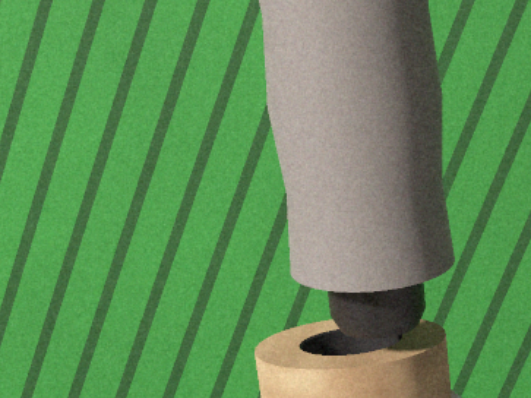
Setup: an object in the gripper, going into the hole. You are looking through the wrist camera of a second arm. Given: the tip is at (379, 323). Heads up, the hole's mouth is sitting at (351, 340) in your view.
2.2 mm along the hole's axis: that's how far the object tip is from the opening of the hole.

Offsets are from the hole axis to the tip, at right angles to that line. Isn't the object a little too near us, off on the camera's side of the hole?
Yes
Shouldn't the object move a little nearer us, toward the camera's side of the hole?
No
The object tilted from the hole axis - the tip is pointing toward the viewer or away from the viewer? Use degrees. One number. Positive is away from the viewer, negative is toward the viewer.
6.0
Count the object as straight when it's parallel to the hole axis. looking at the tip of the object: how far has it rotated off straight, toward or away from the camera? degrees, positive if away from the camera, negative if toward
+6.0°
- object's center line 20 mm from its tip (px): (351, 66)
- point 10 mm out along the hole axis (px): (336, 221)
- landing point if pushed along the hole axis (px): (382, 350)
